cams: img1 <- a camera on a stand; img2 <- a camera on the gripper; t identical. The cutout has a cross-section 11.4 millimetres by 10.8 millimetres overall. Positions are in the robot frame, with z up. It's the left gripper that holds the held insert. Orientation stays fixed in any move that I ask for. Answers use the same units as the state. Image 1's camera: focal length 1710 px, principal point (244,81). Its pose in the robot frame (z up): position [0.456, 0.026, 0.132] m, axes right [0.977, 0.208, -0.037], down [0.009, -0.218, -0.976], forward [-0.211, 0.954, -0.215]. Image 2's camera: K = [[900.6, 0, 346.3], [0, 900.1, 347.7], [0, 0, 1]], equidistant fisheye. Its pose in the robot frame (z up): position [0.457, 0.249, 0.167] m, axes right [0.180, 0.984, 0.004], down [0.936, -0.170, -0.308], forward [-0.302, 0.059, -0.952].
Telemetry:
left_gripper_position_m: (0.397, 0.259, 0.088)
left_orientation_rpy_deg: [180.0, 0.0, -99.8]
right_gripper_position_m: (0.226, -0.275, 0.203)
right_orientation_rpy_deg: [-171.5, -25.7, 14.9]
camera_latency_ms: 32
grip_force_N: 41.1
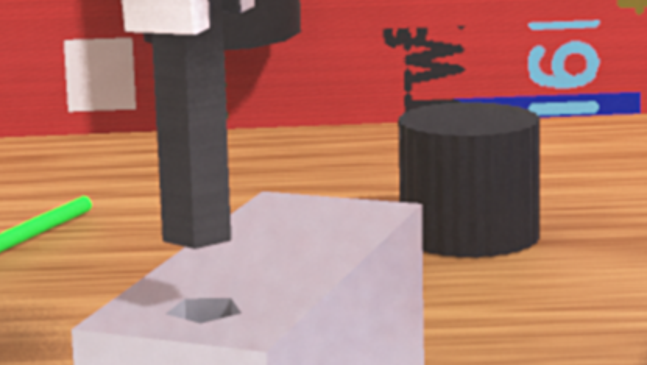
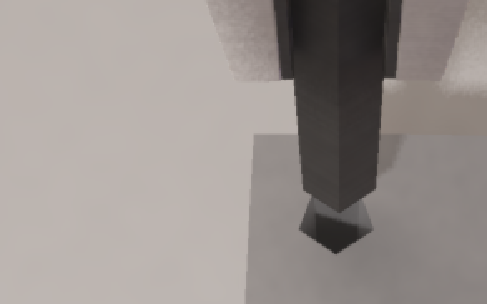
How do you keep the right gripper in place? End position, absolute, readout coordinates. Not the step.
(0.226, -0.275, 0.203)

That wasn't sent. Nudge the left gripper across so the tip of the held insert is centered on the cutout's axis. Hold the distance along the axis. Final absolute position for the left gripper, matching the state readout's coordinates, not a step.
(0.398, 0.258, 0.088)

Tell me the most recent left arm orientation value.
[180.0, 0.0, -99.8]
